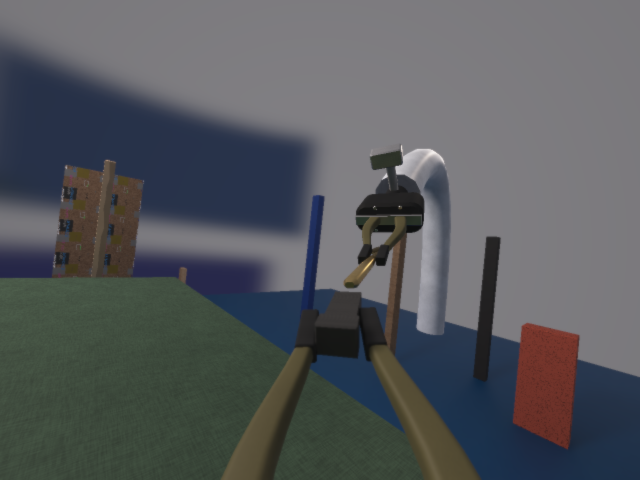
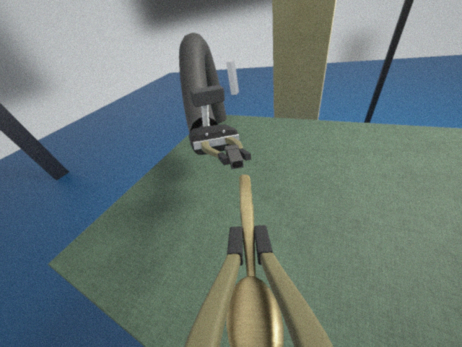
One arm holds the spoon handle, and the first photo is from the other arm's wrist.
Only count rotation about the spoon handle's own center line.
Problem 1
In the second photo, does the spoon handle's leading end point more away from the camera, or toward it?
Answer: away

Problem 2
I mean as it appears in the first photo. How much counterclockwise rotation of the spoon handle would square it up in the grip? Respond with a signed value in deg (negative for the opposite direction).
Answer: -9
